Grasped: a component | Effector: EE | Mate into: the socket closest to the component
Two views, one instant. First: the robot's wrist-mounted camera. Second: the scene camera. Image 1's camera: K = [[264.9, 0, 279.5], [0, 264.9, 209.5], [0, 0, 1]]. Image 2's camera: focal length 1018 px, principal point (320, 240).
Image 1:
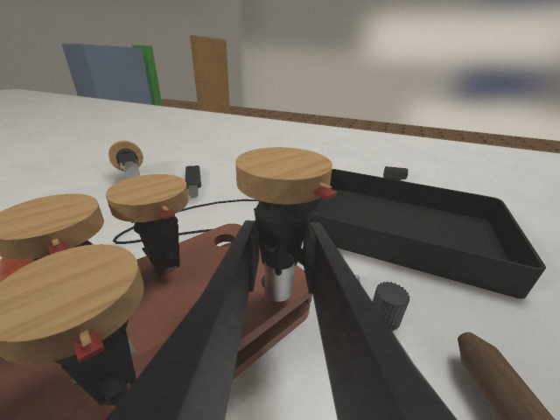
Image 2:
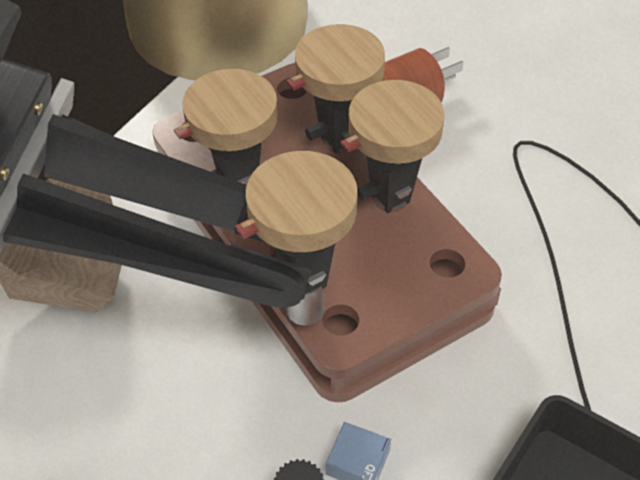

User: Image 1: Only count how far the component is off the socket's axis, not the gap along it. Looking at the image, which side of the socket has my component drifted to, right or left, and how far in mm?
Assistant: Right, 3 mm
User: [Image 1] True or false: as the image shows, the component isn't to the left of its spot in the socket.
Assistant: True
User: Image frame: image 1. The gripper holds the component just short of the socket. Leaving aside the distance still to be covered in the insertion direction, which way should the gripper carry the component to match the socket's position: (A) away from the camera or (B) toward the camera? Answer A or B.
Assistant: A
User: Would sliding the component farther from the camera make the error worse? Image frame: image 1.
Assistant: No
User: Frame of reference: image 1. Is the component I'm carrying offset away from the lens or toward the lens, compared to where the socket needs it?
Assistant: It's offset toward the lens.
